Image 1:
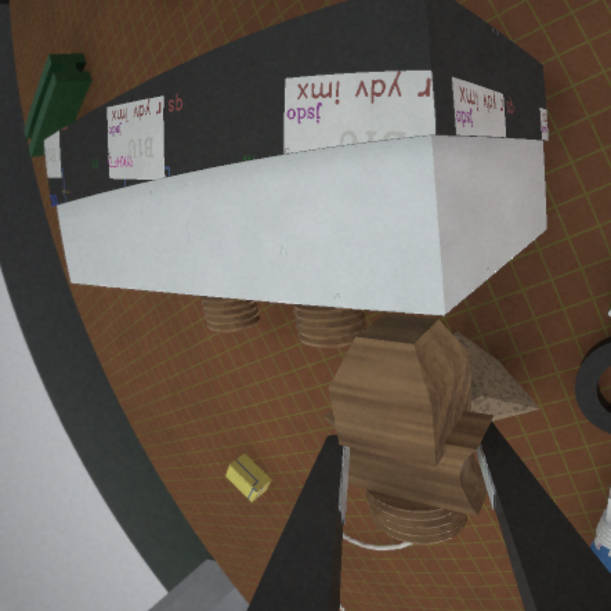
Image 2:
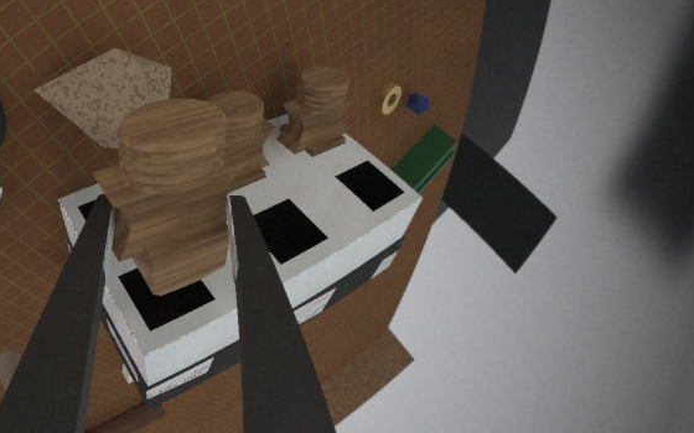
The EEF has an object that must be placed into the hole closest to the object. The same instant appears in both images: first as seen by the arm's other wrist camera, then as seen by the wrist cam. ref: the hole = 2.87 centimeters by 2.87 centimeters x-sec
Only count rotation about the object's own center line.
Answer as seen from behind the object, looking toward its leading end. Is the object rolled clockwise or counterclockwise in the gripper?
counterclockwise
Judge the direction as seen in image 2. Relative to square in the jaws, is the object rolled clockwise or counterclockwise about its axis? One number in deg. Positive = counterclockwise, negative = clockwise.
28
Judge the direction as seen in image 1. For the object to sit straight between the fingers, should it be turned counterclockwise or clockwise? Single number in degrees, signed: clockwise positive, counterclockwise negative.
-28
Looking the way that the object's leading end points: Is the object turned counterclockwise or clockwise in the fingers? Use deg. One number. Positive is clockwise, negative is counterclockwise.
-28
